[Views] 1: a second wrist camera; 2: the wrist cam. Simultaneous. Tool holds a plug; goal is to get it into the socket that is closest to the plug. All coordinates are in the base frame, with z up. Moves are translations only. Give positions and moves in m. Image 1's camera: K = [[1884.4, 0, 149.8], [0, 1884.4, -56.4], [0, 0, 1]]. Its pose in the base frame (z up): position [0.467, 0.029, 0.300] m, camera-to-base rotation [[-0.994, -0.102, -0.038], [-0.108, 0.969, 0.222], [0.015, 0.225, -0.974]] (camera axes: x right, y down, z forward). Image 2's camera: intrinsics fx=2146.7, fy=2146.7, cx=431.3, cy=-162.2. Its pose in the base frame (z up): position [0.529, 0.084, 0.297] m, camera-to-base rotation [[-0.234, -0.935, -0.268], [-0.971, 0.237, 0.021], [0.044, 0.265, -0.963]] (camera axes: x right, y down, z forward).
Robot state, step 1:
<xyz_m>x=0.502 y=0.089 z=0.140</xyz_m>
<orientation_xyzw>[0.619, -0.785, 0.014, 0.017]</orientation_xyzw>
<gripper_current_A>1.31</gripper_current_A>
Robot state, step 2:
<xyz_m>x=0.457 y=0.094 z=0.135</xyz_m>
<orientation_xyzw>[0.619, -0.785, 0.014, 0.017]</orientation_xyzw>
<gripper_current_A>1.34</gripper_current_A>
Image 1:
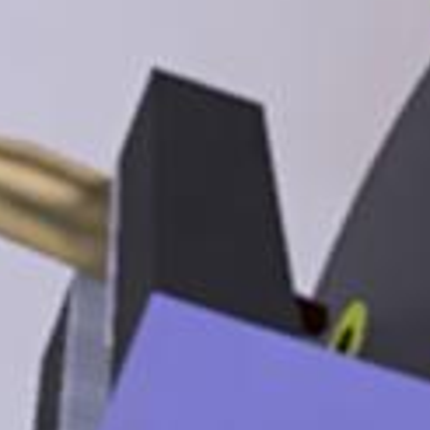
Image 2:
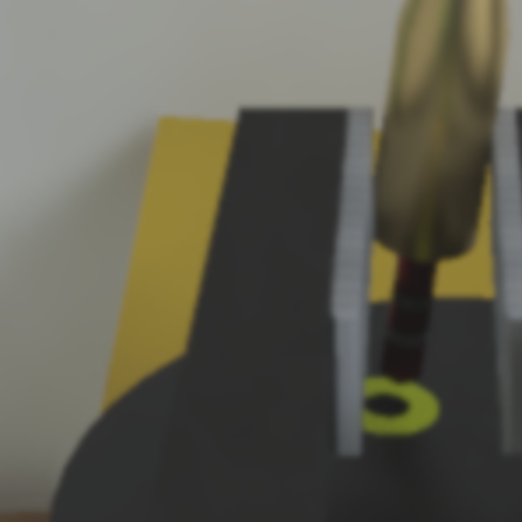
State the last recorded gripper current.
1.34 A
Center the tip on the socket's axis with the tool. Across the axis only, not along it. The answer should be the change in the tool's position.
x=0.000 y=0.001 z=0.001
